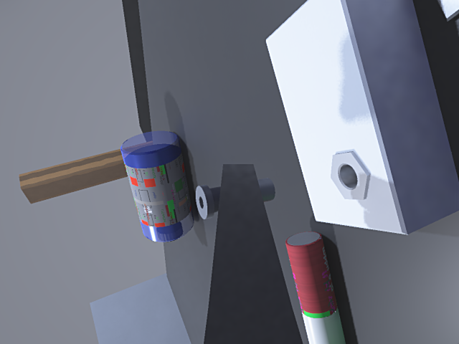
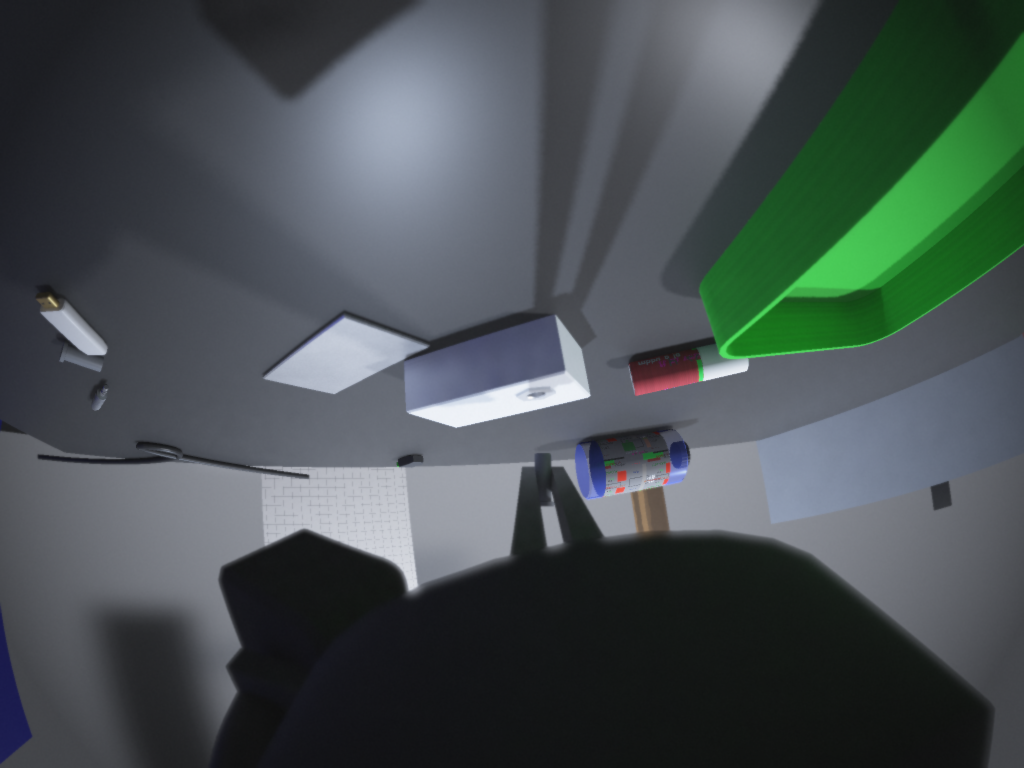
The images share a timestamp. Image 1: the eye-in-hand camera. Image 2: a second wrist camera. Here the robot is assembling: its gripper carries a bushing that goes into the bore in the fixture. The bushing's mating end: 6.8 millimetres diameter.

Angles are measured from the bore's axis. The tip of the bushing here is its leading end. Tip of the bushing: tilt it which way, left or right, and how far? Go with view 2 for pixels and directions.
8° to the left
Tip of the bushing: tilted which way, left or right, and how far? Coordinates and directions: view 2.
8° to the right
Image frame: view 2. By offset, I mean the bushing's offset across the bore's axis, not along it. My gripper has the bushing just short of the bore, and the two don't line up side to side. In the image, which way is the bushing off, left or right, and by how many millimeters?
Left, 1 mm
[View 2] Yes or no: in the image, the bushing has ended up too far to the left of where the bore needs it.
Yes
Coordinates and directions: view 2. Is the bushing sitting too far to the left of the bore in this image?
Yes
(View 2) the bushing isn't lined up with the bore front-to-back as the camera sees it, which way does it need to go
forward, toward the camera
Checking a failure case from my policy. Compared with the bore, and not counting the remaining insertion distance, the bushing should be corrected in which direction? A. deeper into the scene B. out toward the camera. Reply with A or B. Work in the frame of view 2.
B
